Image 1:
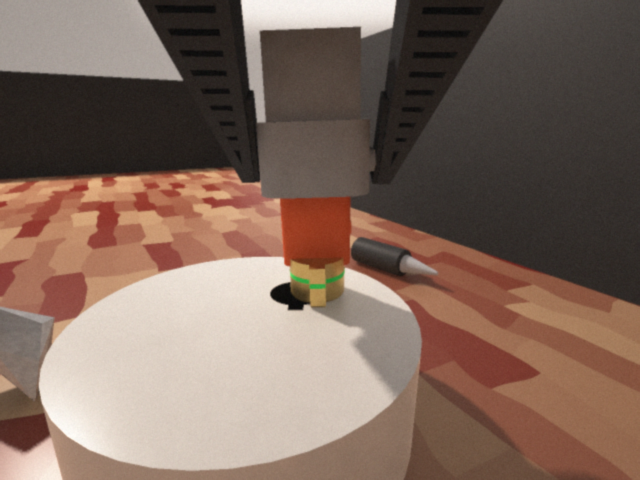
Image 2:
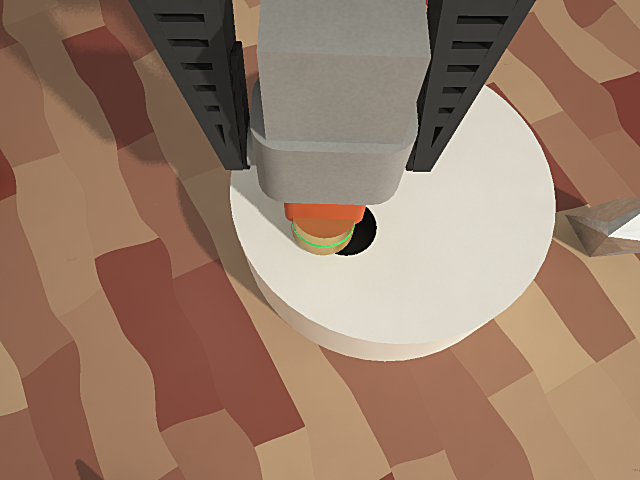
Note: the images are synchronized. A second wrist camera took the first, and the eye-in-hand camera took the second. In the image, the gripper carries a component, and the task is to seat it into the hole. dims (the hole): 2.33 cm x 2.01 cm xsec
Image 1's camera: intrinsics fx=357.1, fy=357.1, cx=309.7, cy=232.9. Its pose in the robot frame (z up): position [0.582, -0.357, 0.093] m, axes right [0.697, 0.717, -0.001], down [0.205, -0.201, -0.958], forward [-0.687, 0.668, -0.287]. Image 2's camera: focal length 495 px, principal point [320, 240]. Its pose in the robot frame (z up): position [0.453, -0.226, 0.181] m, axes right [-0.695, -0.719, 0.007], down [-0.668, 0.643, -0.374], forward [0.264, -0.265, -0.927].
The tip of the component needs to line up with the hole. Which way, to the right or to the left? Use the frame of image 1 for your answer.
left
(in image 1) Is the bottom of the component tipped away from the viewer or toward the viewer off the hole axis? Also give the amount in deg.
1° away
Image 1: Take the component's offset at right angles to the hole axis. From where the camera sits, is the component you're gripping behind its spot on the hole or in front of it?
Behind
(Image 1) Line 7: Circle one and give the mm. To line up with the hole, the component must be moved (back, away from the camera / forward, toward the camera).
Forward, toward the camera, 1 mm
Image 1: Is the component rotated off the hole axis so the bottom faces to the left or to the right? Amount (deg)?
2° right
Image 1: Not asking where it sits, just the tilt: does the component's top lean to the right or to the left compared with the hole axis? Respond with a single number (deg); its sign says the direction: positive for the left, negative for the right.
+2
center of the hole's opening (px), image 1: [297, 292]
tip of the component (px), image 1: [317, 290]
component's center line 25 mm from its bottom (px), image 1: [315, 225]
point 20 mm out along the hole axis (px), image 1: [296, 240]
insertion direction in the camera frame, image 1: [0.00, 0.96, 0.29]
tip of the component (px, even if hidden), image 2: [322, 227]
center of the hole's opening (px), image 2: [345, 226]
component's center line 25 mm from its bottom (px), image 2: [326, 189]
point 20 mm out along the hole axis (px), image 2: [349, 198]
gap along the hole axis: 1 mm
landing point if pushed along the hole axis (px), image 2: [322, 228]
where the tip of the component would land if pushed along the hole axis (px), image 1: [317, 291]
